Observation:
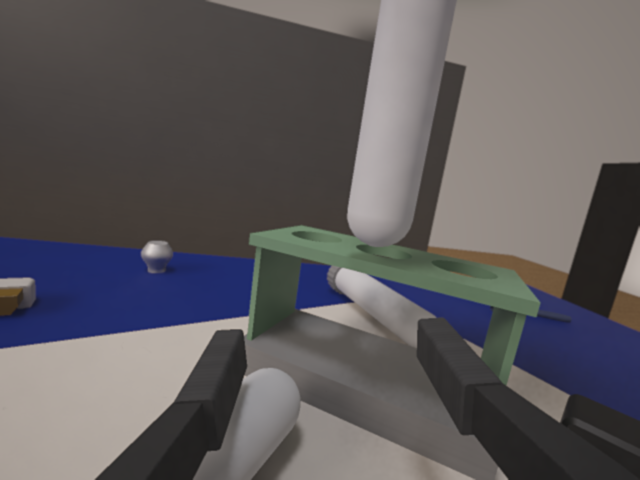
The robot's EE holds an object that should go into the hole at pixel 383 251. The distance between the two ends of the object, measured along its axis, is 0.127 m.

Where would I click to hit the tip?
(374, 245)
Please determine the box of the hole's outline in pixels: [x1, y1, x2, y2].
[355, 244, 412, 259]
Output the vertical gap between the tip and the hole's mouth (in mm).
7 mm
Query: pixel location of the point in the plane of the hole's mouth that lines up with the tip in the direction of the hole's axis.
(371, 262)
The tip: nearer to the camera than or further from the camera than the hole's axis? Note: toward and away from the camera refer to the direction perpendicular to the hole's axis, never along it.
Nearer
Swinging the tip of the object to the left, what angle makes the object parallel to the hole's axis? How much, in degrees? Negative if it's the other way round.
0
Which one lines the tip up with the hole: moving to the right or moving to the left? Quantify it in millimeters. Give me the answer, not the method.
Right, 4 mm
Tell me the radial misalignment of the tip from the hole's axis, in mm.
29 mm
